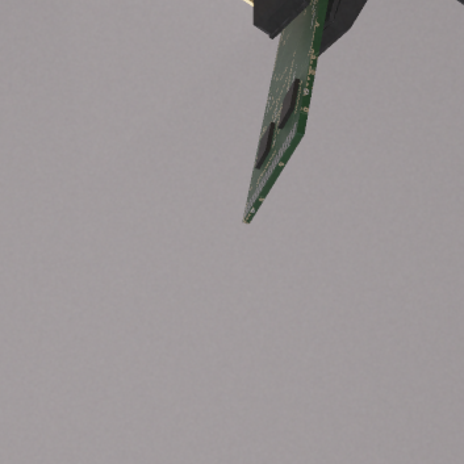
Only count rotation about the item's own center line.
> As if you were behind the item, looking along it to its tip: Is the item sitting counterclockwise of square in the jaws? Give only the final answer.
no

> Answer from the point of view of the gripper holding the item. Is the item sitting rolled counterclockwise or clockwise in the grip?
clockwise
